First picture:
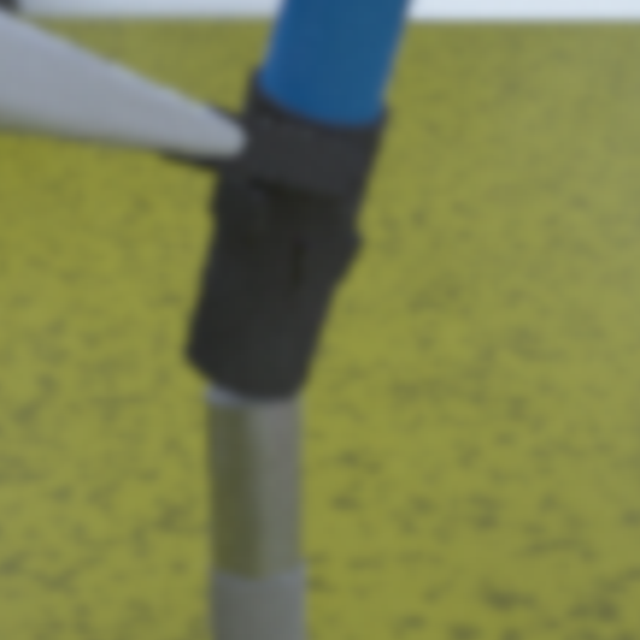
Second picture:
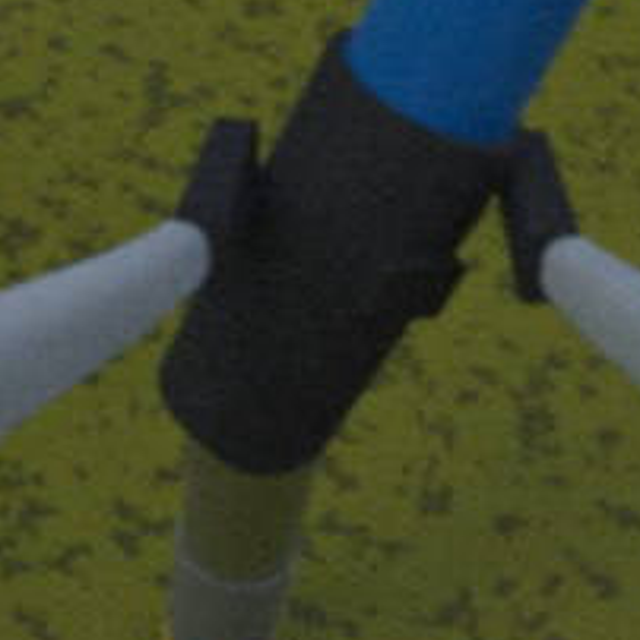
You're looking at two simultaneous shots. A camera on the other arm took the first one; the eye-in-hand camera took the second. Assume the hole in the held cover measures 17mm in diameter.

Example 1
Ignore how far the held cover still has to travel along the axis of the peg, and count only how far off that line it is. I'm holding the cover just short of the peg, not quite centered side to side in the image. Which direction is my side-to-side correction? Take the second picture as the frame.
Rightward.
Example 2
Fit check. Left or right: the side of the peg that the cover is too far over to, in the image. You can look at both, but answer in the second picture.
Left
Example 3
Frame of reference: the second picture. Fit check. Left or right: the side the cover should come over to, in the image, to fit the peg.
Right
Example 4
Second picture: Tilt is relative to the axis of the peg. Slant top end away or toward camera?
toward
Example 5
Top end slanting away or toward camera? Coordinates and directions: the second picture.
away
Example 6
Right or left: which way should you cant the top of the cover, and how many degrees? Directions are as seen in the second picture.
Left, 16 degrees
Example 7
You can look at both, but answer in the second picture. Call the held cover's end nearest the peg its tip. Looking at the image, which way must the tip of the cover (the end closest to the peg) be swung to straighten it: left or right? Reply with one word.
right
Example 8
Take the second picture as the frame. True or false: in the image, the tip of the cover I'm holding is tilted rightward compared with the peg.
False
